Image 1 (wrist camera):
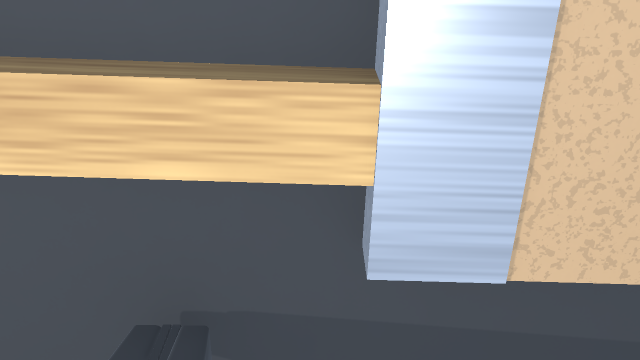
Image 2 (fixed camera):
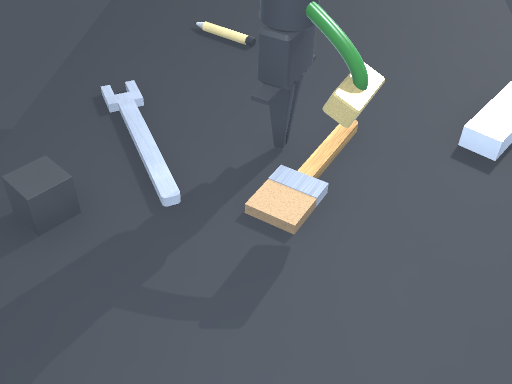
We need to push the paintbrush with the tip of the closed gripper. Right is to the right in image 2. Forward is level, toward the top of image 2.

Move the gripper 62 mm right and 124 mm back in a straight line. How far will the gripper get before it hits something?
About 42 mm
